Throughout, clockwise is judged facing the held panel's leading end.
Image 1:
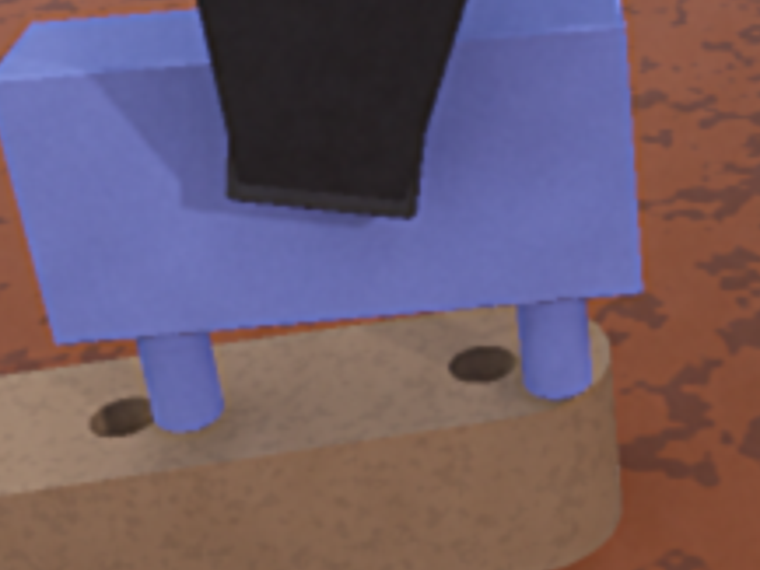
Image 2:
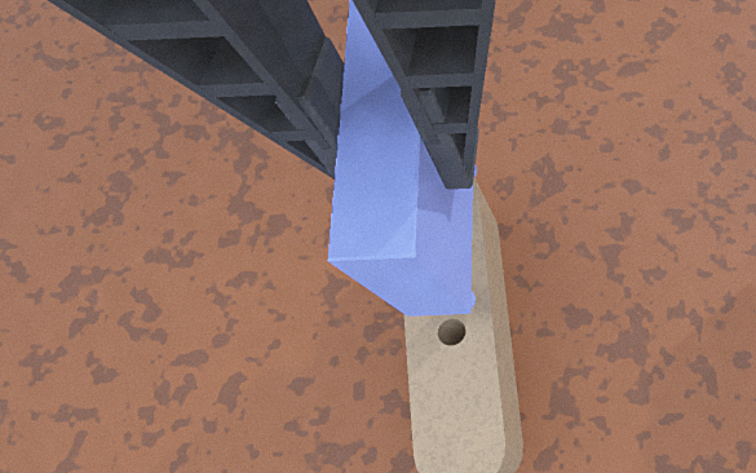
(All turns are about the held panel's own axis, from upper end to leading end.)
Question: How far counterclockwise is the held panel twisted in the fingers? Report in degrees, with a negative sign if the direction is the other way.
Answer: +0.1
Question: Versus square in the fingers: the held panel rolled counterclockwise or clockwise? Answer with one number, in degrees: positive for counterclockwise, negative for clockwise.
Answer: +0.1
